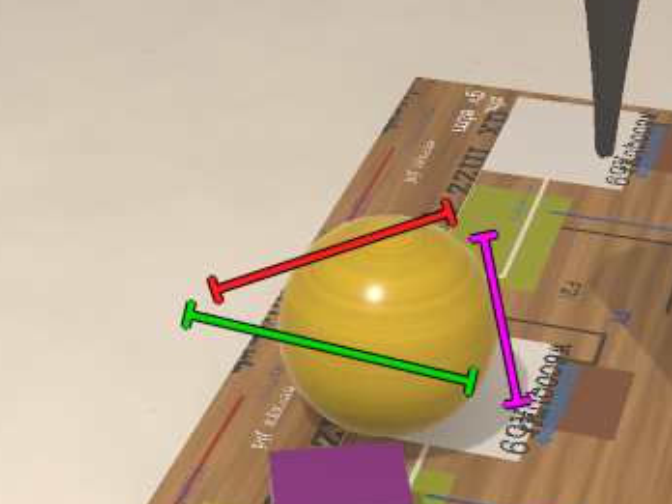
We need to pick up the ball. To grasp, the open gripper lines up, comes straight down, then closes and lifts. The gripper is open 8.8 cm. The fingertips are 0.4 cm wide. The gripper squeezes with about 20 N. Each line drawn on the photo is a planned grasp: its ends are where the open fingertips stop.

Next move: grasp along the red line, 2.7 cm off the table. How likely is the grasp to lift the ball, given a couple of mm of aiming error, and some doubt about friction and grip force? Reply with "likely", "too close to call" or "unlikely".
unlikely
